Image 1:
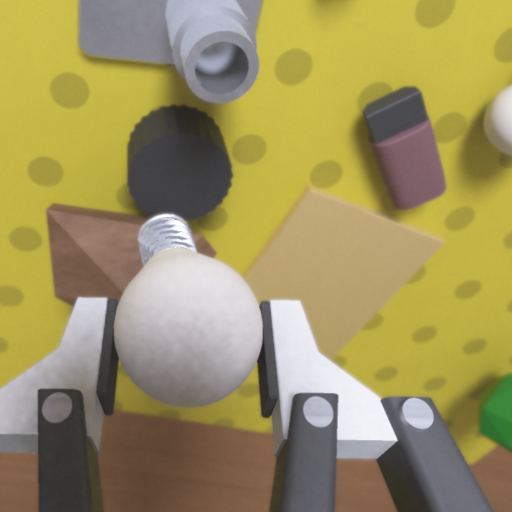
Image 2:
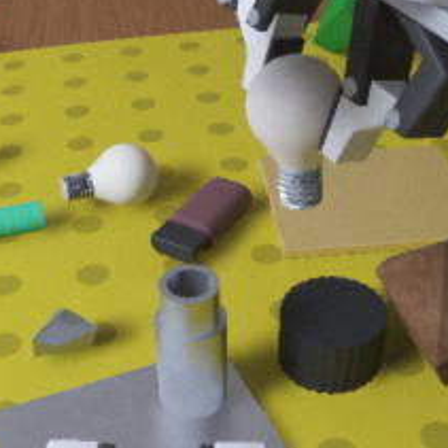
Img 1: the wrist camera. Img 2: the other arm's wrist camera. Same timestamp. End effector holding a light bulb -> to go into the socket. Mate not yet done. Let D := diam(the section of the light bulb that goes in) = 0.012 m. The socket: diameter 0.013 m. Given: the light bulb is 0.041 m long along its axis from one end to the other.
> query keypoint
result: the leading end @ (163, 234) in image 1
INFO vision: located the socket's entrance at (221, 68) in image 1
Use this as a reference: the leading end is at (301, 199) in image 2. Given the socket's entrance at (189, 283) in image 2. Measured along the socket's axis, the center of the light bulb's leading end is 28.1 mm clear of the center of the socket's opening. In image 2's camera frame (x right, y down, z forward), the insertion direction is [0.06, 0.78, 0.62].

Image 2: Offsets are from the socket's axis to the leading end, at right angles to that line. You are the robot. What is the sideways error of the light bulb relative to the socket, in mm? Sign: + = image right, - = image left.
+31 mm

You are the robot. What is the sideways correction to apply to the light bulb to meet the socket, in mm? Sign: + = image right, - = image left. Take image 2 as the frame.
-31 mm

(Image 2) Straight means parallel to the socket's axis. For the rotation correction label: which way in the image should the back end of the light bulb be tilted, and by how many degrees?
Right, 4°

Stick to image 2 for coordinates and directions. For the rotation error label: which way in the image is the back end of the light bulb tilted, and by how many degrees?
Left, 4°

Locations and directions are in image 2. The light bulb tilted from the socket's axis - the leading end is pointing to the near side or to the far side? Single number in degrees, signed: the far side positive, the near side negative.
-5

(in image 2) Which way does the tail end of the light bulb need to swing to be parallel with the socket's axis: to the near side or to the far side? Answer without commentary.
Near side

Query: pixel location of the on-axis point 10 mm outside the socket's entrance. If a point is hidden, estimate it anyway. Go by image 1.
(228, 85)

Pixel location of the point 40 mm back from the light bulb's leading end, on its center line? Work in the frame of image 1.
(203, 387)

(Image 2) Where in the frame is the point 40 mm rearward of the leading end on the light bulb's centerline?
(295, 60)

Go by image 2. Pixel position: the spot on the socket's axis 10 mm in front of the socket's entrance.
(188, 255)

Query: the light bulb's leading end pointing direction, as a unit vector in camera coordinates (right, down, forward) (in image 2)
[0.12, 0.83, 0.55]

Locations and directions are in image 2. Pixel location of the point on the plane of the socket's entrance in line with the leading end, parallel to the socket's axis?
(297, 280)

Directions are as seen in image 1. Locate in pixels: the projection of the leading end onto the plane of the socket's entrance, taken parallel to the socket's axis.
(158, 167)
